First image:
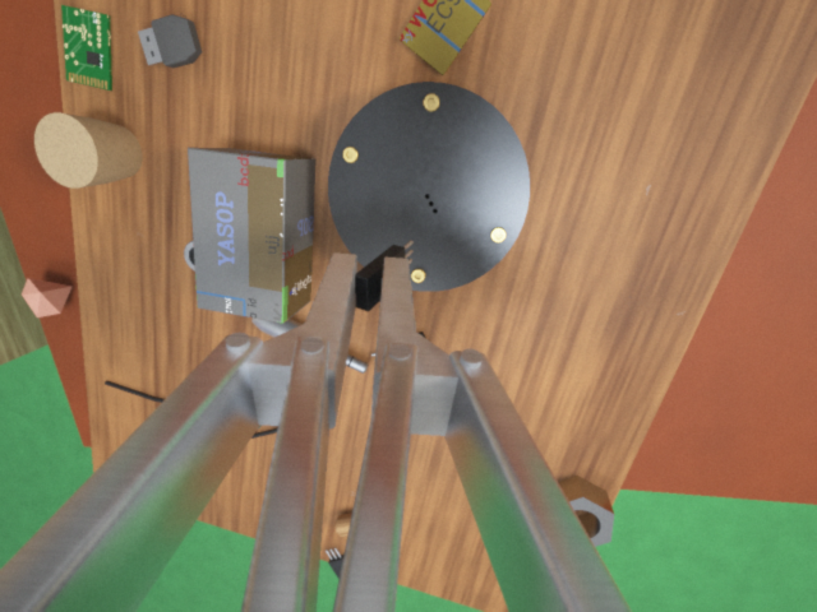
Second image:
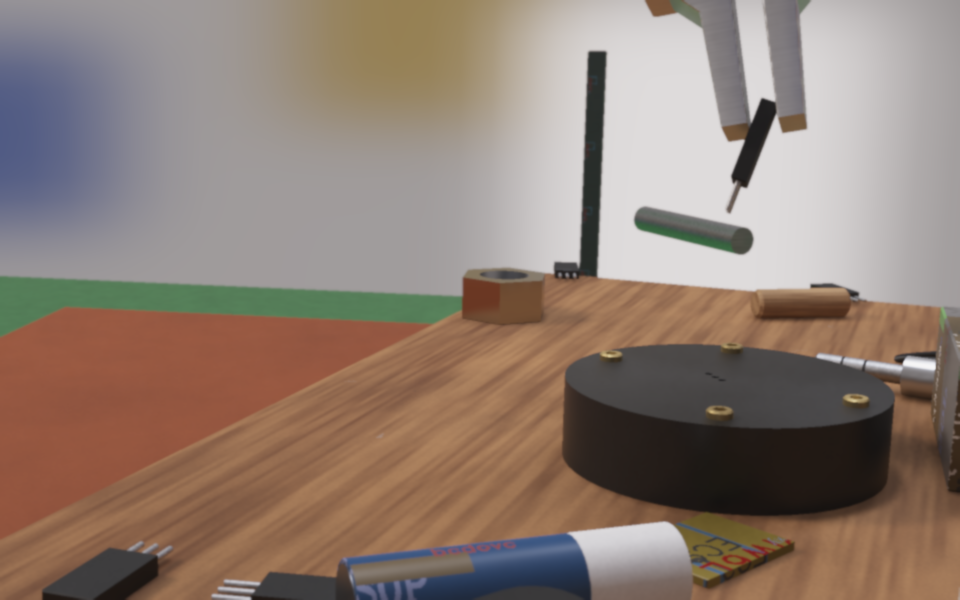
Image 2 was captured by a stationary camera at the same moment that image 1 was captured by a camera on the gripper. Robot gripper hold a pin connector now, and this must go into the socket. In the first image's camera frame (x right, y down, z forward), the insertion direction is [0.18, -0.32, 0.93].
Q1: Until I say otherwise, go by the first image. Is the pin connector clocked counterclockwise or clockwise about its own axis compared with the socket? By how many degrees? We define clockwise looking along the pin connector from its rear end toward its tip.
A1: clockwise, 37°
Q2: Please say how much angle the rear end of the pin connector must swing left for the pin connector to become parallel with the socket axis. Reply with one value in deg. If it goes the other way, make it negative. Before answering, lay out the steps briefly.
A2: Tip at [411, 251]
30 mm back along its center line: [363, 292]
If it were straight, that would be at [392, 273]
The difference has a component of 31.3 px left
At about 3.4 px/mm, that's 31.3 / 3.4 = 9.2 mm
Its rear end leans asin(9.2 / 30) = 18° that way, so its tip points right
=> -18
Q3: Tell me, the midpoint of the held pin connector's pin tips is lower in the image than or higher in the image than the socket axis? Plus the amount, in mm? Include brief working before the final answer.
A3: Tip at [411, 251], socket at [431, 203]
Gap along the axis ≈ 43.8 mm
Pushed straight in, it lands at [428, 230]
Its miss has a component of 26.7 px down in the image
Scale that way ≈ 2.34 px/mm
Offset = 26.7 / 2.34 = 11.4 mm
=> lower, 11.4 mm
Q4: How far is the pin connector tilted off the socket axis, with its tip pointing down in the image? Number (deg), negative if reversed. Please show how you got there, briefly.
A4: Tip at [411, 251]
30 mm back along its center line: [363, 292]
If it were straight, that would be at [392, 273]
The difference has a component of 22.1 px down in the image
At about 3.35 px/mm, that's 22.1 / 3.35 = 6.6 mm
Its rear end leans asin(6.6 / 30) = 13° that way, so its tip points up in the image
=> -13
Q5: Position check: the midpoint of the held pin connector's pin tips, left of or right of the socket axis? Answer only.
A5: left
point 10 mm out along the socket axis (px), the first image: [427, 206]
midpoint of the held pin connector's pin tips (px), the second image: [727, 211]
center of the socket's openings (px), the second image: [715, 376]
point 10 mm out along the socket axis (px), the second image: [717, 340]
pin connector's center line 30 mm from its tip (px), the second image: [767, 108]
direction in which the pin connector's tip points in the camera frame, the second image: [-0.36, 0.93, 0.02]
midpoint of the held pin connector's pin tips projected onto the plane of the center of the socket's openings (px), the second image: [718, 367]
